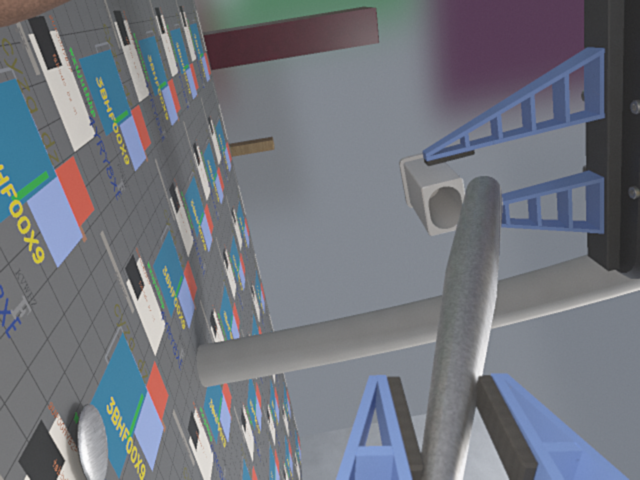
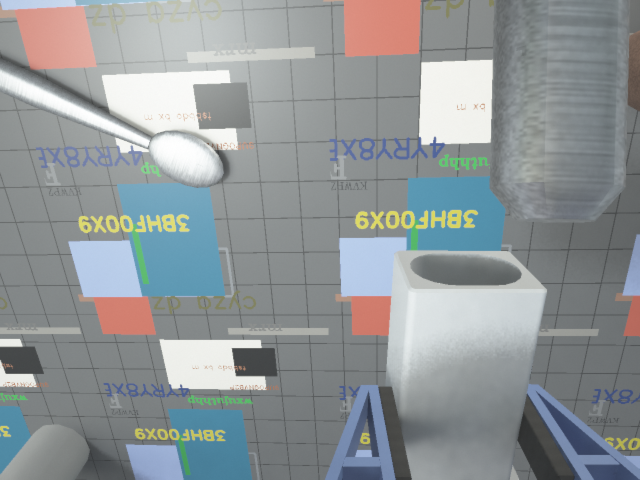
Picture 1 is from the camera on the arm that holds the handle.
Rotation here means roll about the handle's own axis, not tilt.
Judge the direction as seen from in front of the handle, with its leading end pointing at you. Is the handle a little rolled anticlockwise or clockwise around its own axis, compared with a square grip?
Clockwise
